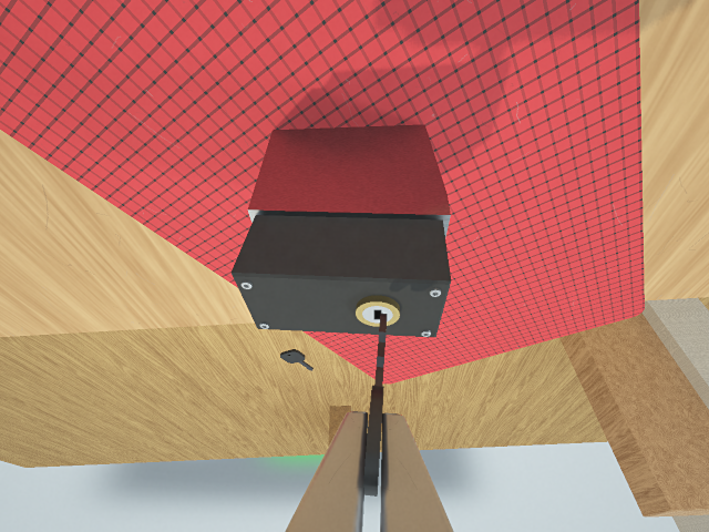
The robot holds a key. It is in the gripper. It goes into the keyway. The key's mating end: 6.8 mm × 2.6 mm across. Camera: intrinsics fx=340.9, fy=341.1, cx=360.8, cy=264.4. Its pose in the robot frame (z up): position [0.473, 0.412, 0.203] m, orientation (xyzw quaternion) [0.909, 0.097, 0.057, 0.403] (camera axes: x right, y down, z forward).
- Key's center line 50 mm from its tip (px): (373, 462)
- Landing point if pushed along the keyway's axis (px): (384, 298)
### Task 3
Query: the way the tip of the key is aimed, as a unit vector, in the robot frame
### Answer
[0.13, 0.02, -0.99]
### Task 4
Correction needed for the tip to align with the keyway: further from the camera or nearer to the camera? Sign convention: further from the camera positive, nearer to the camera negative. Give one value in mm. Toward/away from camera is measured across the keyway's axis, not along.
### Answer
+11.4
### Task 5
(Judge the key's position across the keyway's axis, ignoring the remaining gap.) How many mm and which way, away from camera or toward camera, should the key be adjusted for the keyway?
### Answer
11.4 mm away from the camera.
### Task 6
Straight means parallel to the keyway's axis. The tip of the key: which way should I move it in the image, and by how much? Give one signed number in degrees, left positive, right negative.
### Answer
2°
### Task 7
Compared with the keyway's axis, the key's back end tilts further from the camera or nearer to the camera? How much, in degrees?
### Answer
Nearer, 1°
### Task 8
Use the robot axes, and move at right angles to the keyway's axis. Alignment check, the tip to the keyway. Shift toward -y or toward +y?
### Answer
-y
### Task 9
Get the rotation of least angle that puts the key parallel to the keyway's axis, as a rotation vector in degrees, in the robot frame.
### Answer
[0, 2, 0]
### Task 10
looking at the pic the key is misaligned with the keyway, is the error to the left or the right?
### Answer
to the right
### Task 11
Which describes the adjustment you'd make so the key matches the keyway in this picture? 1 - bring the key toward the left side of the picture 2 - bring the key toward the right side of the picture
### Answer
1
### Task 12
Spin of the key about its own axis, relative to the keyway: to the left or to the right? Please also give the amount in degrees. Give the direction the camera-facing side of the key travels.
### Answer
Can't tell exactly from this view: probably between 16° left and 13° right. A closer look or another angle would help.
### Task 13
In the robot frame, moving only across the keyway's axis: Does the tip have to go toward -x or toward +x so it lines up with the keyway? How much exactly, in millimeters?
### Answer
+x, 0.3 mm
